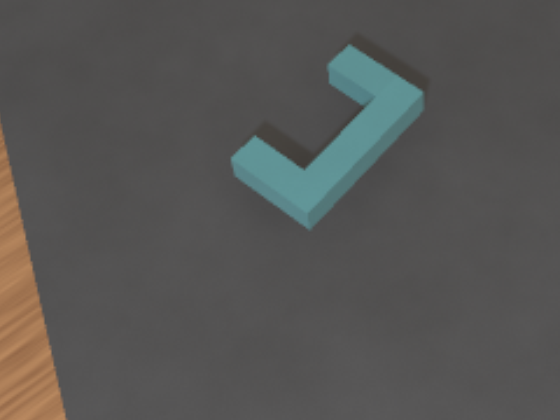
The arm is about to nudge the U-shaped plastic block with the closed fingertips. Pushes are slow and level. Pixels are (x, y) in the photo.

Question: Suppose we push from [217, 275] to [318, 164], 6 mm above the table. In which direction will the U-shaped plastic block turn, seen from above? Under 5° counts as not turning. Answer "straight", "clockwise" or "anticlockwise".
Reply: straight
